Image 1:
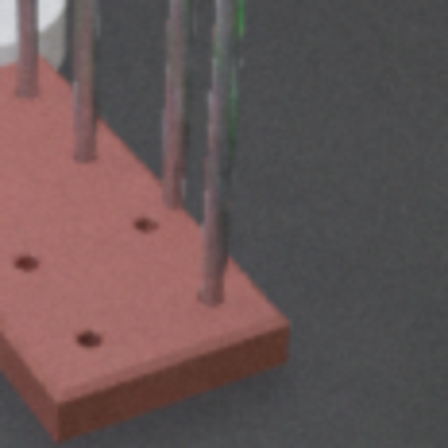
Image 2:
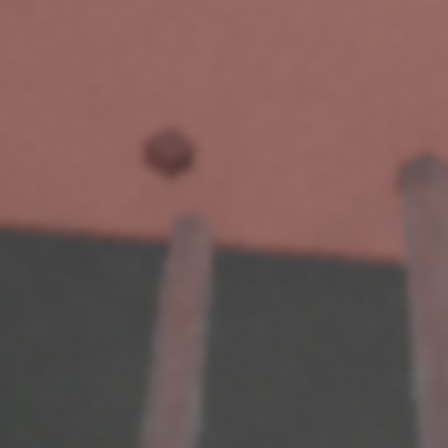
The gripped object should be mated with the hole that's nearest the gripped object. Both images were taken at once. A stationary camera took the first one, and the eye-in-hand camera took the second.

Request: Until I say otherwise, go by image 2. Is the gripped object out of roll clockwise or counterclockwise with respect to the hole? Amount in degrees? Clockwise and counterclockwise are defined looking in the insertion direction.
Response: 6 degrees clockwise

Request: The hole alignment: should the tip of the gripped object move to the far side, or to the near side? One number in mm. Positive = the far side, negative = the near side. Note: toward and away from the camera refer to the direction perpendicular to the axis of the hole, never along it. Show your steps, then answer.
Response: Image 2: tip at (192, 231), hole at (168, 158)
Image 1: tip at (173, 203), hole at (146, 223)
Let g be the gap along the axis, d the offset away from image 2's camera, and s the offset to the right in image 2
s ≈ 2.7 mm
In image 2 it looks 5.8 mm out along the axis: 0.41 g + 0.91 d - 0.02 s = 5.8
In image 1 it looks 3.3 mm out along the axis: 0.8 g + 0.28 d + 0.54 s = 3.3
Solving: g = 0.1 mm, d = 6.4 mm
So: -6.4
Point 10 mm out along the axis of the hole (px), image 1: (148, 173)
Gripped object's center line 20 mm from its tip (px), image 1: (177, 103)
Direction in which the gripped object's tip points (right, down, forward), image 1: [0.00, 0.74, 0.67]
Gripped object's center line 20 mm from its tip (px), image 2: (179, 345)
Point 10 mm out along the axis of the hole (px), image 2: (161, 209)
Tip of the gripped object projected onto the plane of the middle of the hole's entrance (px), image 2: (192, 231)
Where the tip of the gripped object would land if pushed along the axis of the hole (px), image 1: (173, 204)
